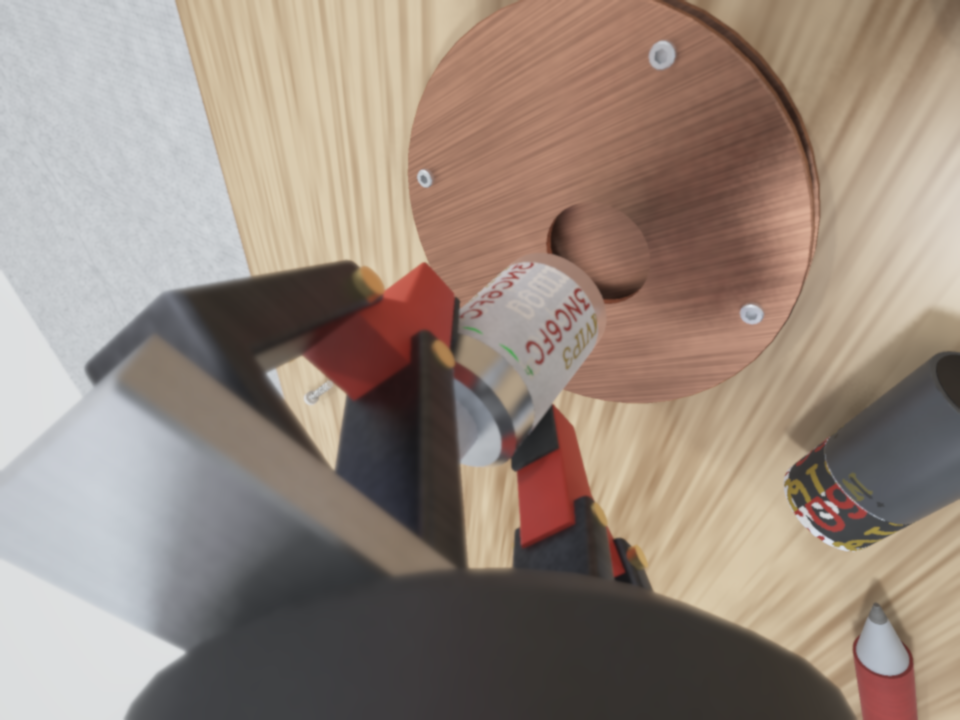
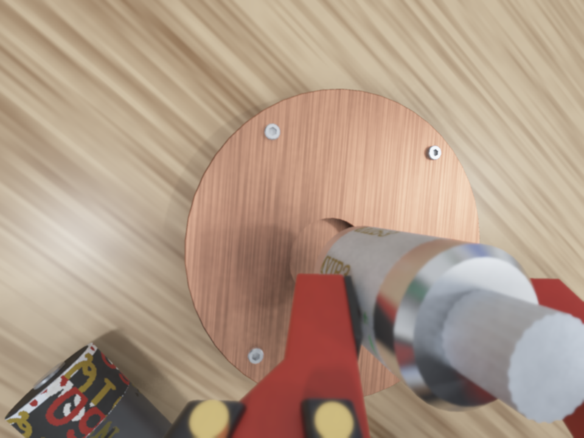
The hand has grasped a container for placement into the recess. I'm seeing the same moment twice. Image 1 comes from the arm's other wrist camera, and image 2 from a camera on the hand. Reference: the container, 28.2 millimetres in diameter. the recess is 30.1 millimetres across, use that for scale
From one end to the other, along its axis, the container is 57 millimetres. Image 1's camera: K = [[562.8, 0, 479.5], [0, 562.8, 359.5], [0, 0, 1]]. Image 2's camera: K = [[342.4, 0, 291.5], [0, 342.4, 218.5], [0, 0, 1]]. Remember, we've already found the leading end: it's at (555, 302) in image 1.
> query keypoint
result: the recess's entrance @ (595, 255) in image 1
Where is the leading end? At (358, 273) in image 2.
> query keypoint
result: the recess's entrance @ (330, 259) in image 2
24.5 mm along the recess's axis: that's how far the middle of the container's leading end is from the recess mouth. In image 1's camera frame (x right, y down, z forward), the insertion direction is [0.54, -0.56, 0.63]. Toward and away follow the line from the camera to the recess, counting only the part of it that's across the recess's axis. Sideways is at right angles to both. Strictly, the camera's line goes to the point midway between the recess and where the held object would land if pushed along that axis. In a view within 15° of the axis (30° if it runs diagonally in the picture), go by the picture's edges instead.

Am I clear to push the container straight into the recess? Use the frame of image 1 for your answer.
Yes. It's lined up and straight, so guide it straight in.
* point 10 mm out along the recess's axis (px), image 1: (579, 272)
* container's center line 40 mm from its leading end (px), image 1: (463, 402)
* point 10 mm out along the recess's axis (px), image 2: (340, 264)
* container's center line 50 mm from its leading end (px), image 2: (503, 344)
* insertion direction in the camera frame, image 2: [-0.24, -0.05, 0.97]
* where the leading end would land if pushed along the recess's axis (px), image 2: (328, 259)
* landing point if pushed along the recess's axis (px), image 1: (596, 257)
